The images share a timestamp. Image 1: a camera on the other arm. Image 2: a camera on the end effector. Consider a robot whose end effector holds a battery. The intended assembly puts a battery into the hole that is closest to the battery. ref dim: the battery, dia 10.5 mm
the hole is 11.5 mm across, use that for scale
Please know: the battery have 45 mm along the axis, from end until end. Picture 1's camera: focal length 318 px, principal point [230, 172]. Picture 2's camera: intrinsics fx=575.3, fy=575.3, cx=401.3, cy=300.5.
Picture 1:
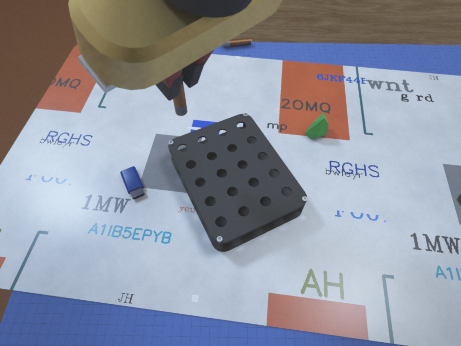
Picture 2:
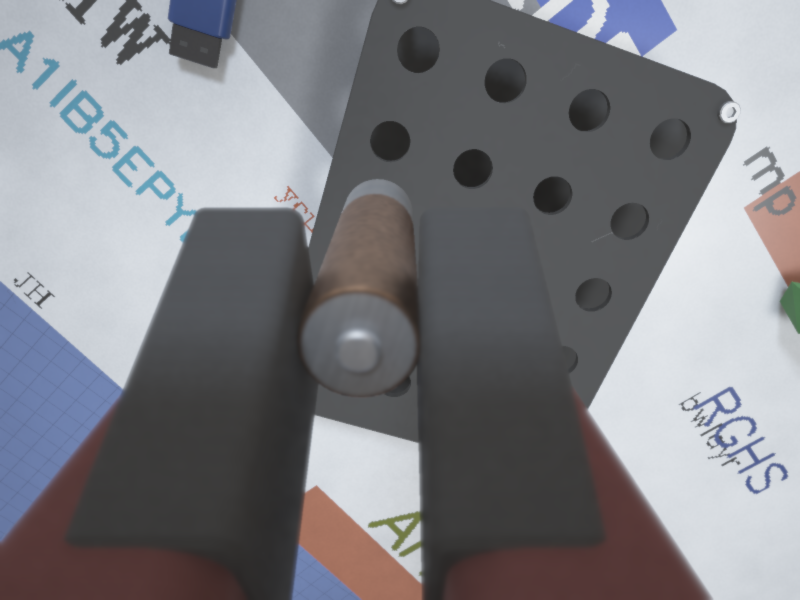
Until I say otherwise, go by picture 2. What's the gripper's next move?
It's lined up and straight, so slide it straight in.
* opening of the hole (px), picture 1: [190, 164]
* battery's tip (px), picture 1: [181, 111]
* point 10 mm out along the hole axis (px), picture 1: [190, 158]
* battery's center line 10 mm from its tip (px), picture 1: [180, 103]
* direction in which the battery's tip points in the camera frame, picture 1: [-0.01, 0.54, 0.84]
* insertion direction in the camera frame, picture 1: [-0.01, 0.54, 0.84]
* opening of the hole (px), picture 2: [390, 141]
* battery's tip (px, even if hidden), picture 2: [378, 212]
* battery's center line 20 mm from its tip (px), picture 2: [372, 254]
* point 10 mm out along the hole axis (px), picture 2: [389, 147]
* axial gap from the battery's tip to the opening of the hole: 81.0 mm
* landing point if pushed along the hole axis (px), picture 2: [390, 140]
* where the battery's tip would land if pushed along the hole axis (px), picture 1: [190, 164]
